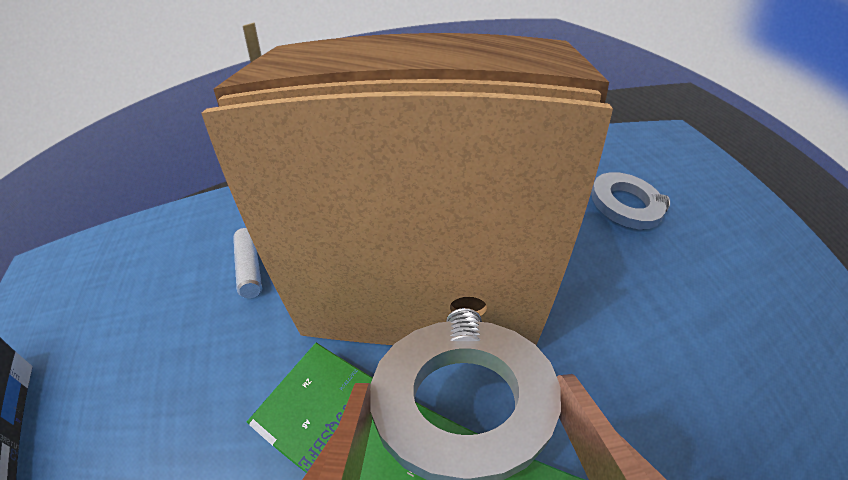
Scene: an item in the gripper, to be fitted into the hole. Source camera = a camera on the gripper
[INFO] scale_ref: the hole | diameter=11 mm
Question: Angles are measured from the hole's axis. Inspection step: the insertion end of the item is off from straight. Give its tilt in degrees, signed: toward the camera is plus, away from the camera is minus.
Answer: -10°

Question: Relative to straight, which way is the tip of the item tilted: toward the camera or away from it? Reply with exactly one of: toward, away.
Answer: away

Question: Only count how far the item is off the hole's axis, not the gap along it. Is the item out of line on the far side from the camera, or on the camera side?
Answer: On the camera side, 3 mm.

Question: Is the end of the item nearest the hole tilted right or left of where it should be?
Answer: left

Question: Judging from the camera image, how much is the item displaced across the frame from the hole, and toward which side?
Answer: 1 mm toward the left

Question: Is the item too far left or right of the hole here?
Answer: left
